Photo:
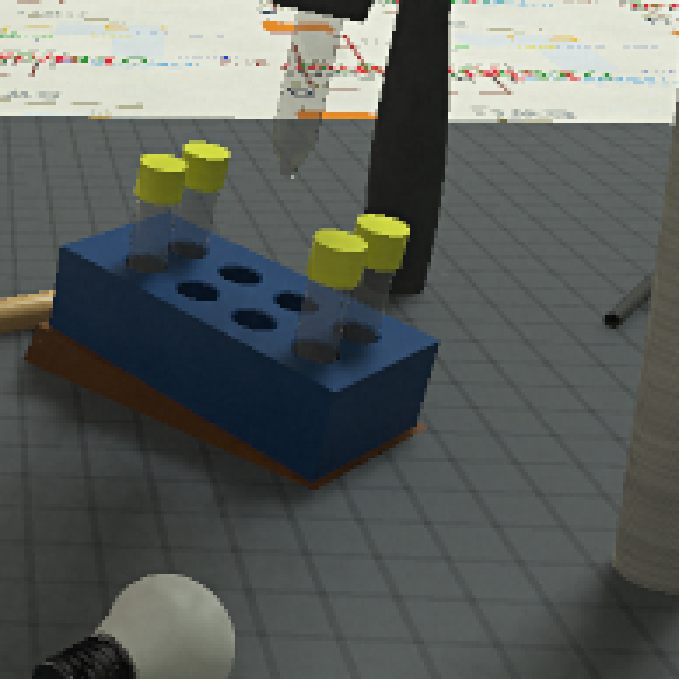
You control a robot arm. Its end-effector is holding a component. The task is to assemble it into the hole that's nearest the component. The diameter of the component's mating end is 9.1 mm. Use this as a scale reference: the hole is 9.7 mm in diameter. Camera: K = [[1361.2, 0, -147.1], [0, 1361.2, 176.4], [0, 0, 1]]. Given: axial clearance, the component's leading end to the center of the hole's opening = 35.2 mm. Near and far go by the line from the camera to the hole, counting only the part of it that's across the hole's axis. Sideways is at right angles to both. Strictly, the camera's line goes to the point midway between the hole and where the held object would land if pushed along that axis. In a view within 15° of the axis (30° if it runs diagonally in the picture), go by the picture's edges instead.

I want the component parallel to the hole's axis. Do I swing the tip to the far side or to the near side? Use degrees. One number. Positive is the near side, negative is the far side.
0

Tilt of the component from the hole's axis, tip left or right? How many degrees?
0 degrees

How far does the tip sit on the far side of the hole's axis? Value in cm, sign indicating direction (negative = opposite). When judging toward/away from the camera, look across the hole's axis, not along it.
+0.02
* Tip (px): x=285, y=174
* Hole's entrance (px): x=254, y=319
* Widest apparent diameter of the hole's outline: 45 px
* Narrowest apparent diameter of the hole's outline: 19 px
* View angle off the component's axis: 69 degrees
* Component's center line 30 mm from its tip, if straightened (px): x=315, y=40
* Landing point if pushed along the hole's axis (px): x=254, y=318
